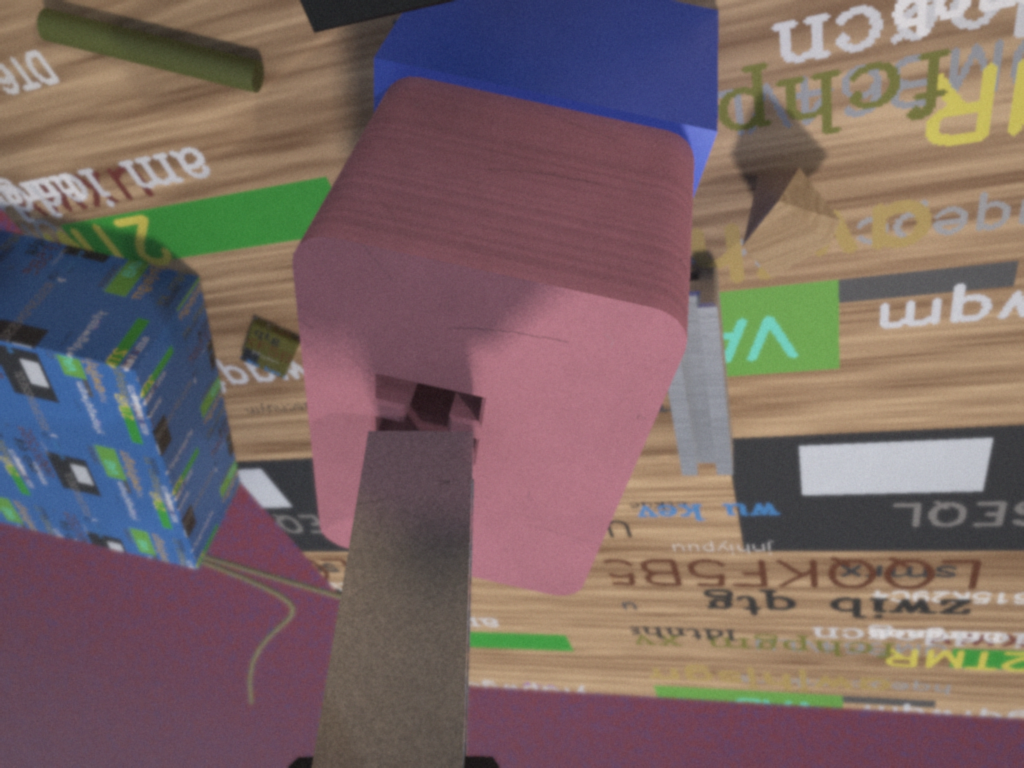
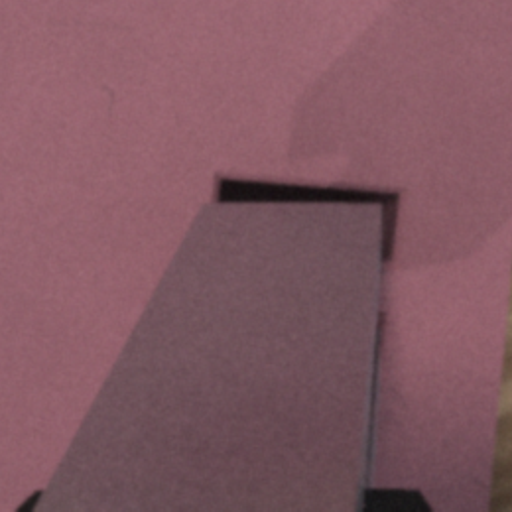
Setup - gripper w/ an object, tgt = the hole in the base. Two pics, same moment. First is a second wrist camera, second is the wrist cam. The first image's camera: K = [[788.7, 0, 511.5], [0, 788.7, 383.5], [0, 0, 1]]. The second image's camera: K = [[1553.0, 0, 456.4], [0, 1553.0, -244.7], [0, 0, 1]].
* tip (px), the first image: [423, 462]
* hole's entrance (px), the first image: [425, 421]
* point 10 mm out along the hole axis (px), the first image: [411, 464]
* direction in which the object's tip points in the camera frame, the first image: [-0.01, -0.67, 0.74]
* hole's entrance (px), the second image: [300, 281]
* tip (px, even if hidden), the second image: [292, 290]
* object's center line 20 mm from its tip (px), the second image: [274, 360]
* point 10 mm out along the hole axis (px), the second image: [312, 299]
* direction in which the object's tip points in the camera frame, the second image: [-0.03, 0.04, 1.00]
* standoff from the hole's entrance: 9 mm
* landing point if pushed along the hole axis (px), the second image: [283, 275]
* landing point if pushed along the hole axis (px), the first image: [435, 425]
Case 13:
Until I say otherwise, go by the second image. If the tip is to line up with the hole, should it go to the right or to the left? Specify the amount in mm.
right, 2 mm
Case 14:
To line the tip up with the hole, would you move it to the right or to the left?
right
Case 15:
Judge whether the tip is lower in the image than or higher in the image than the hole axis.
higher
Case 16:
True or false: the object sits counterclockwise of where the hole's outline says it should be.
True.
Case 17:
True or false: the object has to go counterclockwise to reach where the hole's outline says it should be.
False.
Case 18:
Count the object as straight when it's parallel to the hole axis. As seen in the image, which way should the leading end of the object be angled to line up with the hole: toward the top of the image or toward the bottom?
bottom
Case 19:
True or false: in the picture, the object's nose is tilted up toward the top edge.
True
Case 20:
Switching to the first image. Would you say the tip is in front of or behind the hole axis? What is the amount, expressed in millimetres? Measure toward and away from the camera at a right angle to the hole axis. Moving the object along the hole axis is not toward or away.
0 mm
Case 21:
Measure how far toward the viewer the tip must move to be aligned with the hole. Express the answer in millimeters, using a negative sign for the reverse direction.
0
